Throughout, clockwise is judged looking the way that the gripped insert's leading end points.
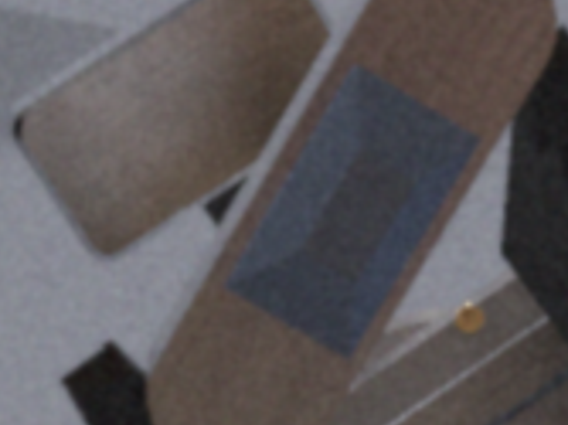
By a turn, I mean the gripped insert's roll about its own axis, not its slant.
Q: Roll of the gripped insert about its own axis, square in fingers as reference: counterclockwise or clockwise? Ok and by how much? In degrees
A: Clockwise, 25°

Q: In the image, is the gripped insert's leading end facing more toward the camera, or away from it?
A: Toward
